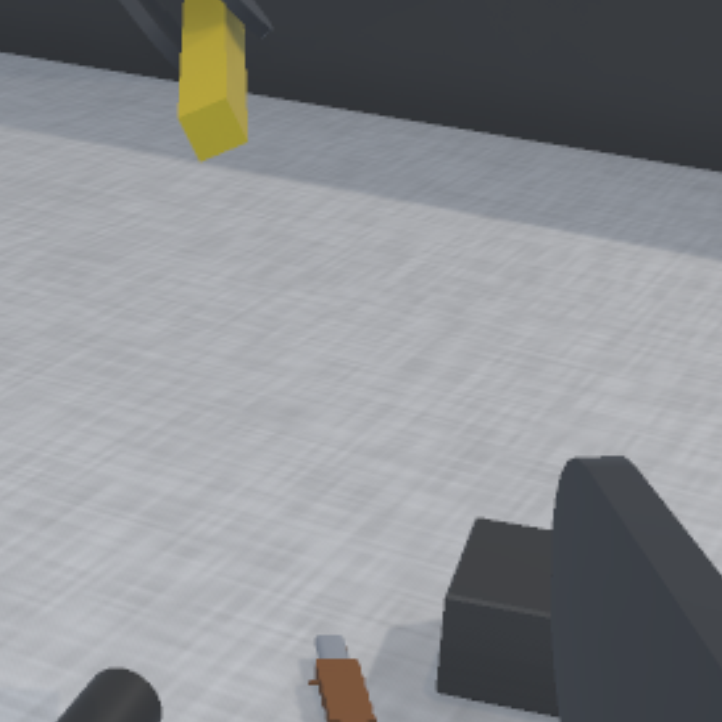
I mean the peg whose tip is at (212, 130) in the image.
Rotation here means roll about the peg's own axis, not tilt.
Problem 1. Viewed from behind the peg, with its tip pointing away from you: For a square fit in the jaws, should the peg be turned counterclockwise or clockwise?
Clockwise

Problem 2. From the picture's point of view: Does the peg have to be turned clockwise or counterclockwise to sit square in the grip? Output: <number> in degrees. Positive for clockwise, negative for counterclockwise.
-17

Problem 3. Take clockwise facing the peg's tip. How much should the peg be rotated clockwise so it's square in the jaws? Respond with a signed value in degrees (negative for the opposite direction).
-17

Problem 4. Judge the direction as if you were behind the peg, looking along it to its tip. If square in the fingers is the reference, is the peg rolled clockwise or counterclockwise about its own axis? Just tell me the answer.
Counterclockwise

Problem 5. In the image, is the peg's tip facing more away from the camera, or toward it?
Toward
